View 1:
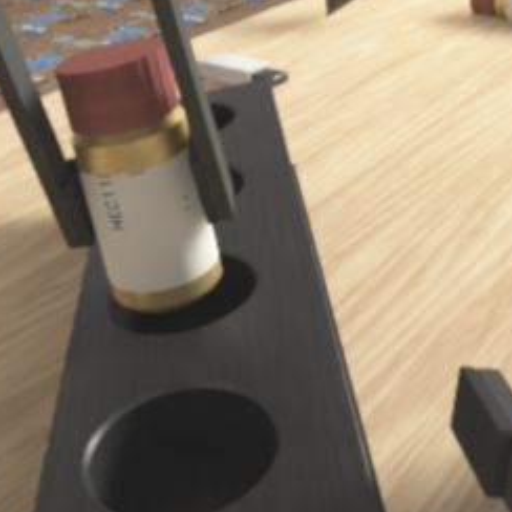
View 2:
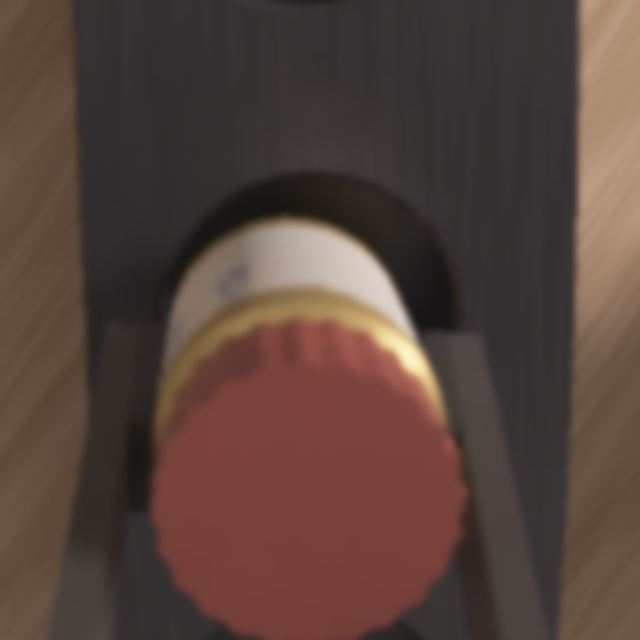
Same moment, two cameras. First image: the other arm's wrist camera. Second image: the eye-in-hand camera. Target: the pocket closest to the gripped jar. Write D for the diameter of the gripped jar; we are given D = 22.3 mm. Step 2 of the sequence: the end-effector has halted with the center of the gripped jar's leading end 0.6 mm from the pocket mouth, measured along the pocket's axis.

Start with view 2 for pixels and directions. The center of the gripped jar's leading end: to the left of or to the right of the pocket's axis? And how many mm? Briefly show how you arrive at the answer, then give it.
Leading end at (284, 324), pocket at (309, 322)
Gap along the axis ≈ 0.6 mm
Pushed straight in, it lands at (284, 322)
Its miss has a component of 25.0 px to the left
Scale that way ≈ 10.02 px/mm
Offset = 25.0 / 10.02 = 2.5 mm
Answer: left, 2.5 mm

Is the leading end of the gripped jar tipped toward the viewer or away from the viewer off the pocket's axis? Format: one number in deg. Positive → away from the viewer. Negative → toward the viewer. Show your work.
If it were straight, the gripped jar would be seen about 18° from end-on
It's seen about 15° from end-on
Its rear end leans 18 - 15 = 3° toward the viewer, so its leading end points away from the viewer
Answer: 3

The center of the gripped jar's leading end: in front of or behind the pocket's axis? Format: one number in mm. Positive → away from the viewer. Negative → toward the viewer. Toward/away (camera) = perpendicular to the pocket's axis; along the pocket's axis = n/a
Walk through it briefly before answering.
View 2: leading end at (284, 324), pocket at (309, 322)
View 1: leading end at (169, 288), pocket at (182, 288)
Let g be the gap along the axis, d the offset away from view 2's camera, and s the offset to the right in view 2
s ≈ -2.5 mm
In view 2 it looks -0.1 mm out along the axis: 0.3 g + 0.95 d + 0.03 s = -0.1
In view 1 it looks 0.8 mm out along the axis: 0.87 g - 0.5 d - 0.04 s = 0.8
Solving: g = 0.7 mm, d = -0.2 mm
Answer: -0.2
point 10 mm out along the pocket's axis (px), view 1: (169, 245)
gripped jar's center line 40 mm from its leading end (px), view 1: (121, 102)
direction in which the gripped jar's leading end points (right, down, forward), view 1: [0.25, 0.92, 0.30]
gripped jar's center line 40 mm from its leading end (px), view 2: (302, 461)
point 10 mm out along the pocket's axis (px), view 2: (313, 354)
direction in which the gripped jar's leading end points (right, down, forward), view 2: [0.01, -0.04, 1.00]
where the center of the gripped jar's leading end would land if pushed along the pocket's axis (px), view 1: (170, 290)
